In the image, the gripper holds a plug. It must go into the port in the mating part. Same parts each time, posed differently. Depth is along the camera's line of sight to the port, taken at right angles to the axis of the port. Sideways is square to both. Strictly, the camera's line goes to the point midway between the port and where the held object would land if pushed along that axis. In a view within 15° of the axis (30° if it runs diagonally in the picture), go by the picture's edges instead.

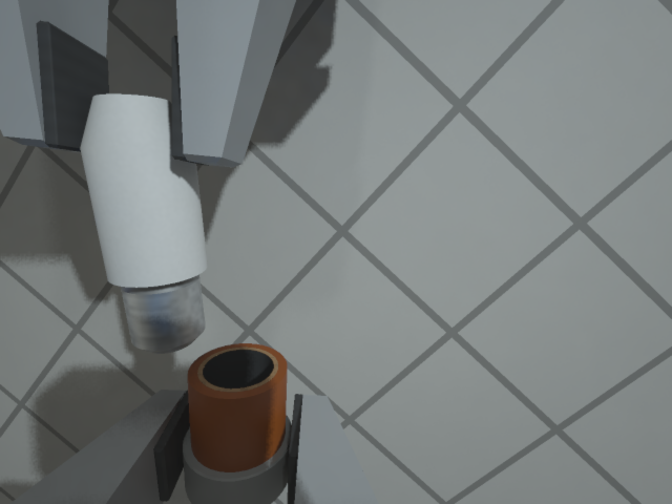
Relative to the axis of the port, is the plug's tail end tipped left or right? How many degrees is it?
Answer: left, 4°

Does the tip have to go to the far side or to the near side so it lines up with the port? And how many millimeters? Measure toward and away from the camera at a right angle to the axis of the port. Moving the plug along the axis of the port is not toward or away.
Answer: near side, 4.4 mm

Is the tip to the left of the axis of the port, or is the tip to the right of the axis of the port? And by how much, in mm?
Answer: left, 12.0 mm

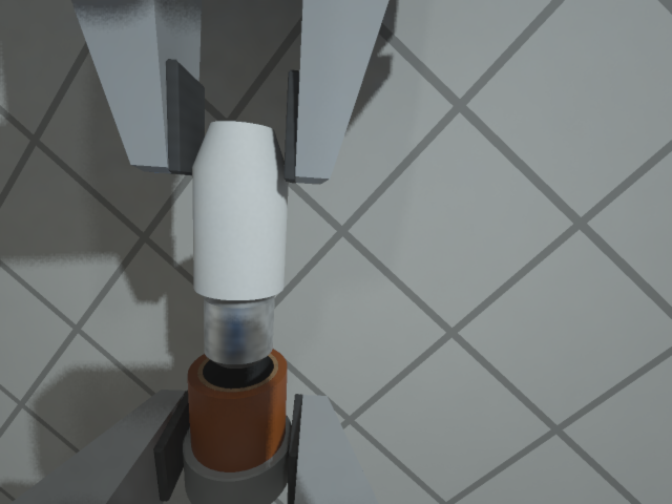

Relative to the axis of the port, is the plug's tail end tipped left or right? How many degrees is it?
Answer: right, 1°

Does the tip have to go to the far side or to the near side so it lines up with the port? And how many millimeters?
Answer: 0.0 mm

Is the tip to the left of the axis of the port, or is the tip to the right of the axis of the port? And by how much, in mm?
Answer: 0.0 mm

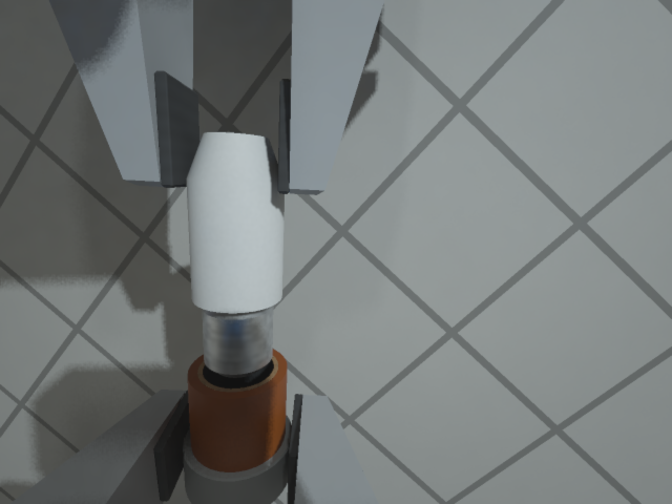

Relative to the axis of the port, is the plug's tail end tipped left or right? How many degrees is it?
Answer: 0°

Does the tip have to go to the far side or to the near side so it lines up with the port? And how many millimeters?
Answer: 0.0 mm

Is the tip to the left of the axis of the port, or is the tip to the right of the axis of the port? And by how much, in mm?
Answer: 0.0 mm

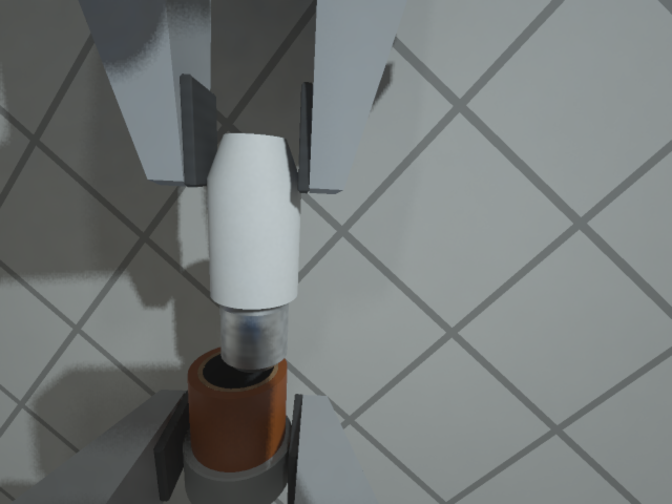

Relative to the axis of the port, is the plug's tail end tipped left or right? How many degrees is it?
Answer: 0°

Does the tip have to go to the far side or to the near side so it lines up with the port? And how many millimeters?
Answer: near side, 0.9 mm

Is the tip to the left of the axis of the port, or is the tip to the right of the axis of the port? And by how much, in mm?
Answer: right, 3.0 mm

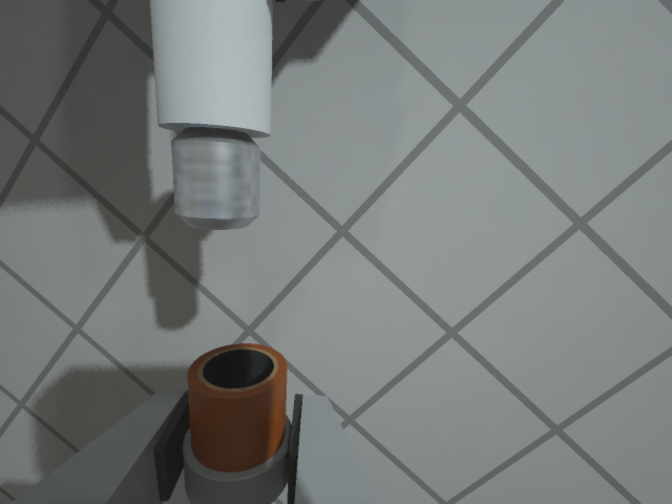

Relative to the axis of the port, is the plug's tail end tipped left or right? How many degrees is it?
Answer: 0°

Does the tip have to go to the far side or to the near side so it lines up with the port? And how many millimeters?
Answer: far side, 3.7 mm

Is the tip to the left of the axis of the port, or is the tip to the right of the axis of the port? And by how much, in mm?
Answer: left, 3.0 mm

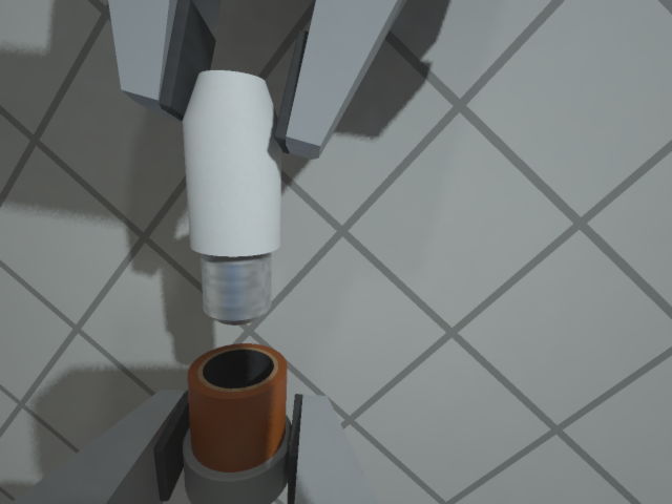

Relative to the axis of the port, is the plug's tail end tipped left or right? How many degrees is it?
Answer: left, 1°

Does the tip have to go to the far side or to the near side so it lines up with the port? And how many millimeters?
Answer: near side, 3.2 mm

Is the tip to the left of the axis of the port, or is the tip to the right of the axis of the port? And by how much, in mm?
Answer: left, 0.1 mm

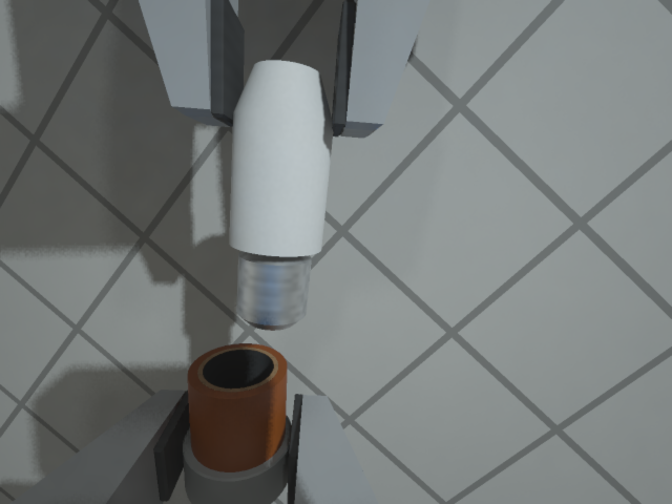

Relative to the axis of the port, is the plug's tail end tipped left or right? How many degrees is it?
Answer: right, 3°

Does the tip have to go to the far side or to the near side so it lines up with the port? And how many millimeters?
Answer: far side, 1.7 mm

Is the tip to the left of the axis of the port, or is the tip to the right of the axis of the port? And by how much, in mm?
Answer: right, 5.9 mm
